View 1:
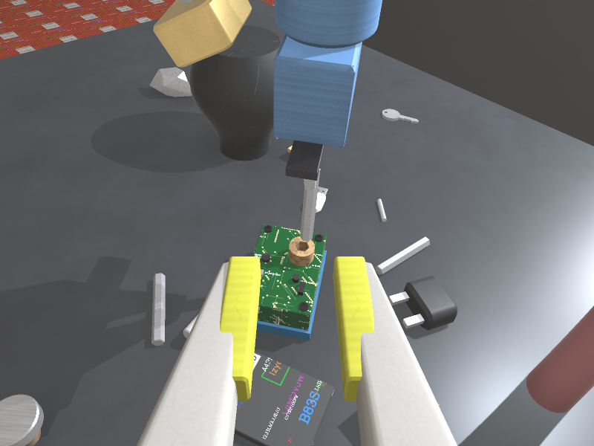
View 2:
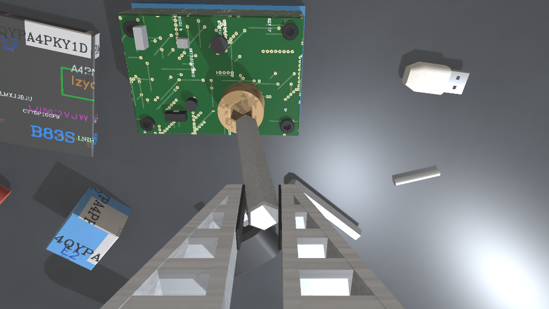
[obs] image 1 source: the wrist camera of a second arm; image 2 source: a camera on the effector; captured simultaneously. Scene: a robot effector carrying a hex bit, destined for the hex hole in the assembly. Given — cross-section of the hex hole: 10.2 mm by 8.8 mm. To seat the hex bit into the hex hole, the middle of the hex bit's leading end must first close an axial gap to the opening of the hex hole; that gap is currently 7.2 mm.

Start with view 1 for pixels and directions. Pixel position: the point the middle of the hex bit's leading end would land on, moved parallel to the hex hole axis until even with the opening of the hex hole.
(305, 244)
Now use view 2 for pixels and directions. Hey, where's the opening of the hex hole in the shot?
(240, 112)
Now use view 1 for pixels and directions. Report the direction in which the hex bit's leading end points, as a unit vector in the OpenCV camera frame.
[-0.06, 0.76, 0.64]
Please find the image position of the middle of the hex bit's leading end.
(306, 237)
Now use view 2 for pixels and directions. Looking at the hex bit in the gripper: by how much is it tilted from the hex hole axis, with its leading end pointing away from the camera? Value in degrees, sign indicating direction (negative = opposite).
+2.3
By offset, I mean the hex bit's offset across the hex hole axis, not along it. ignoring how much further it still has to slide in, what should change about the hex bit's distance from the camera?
make it closer
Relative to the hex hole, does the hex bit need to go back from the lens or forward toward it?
Forward toward the lens, 1.6 mm.
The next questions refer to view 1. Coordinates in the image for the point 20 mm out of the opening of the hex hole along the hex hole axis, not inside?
(303, 228)
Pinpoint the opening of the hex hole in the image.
(302, 246)
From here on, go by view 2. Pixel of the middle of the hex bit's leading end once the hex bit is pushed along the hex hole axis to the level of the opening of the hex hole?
(247, 118)
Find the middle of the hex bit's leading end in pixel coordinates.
(245, 124)
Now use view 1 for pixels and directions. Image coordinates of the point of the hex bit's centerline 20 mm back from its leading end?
(308, 217)
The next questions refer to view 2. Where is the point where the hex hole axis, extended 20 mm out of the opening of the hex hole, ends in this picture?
(235, 132)
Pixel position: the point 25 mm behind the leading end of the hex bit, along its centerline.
(251, 152)
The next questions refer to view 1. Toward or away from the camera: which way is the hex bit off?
Away from the camera
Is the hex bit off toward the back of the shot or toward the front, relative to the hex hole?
Toward the back
